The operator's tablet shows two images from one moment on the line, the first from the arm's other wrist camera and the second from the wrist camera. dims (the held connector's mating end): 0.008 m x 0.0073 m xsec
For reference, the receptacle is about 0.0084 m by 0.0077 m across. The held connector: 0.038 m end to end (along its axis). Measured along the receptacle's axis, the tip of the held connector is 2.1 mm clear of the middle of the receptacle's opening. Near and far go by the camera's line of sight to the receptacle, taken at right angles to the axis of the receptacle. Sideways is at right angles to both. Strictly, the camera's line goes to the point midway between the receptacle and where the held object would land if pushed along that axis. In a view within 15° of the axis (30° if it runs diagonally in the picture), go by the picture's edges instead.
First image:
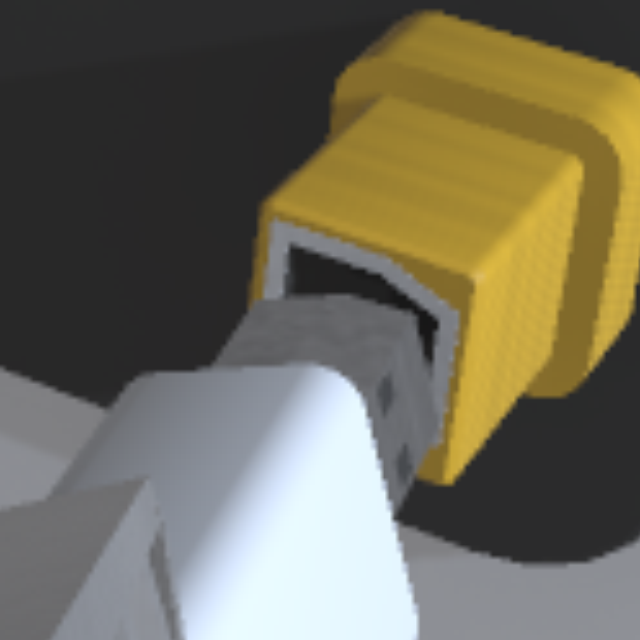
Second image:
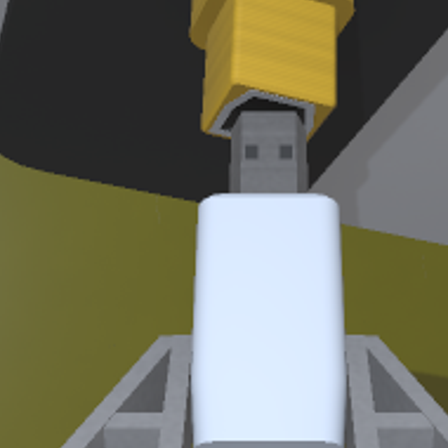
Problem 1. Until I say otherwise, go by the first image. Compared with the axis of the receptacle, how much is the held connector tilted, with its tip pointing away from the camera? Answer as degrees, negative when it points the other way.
4.9
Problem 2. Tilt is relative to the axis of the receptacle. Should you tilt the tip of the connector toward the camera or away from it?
toward
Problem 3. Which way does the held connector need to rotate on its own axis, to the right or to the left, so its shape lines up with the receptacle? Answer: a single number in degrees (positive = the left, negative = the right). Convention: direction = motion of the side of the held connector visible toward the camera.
-20.8
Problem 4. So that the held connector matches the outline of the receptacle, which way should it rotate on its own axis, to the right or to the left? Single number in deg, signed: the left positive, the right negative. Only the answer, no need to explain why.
-20.8
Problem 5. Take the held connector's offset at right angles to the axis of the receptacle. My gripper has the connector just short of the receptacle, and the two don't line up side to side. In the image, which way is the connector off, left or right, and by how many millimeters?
Right, 0.7 mm
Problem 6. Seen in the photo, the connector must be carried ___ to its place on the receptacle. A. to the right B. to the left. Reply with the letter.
B
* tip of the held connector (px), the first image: [352, 371]
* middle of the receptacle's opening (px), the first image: [354, 346]
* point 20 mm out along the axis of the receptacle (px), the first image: [149, 570]
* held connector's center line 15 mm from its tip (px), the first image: [249, 549]
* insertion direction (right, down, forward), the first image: [0.48, -0.33, 0.81]
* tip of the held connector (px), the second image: [268, 132]
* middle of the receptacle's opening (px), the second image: [267, 120]
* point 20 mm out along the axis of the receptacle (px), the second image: [261, 288]
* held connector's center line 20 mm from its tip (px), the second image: [268, 290]
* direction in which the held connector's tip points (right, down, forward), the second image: [0.00, -0.84, 0.55]
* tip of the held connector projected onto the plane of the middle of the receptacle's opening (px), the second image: [269, 116]
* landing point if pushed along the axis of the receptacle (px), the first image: [370, 350]
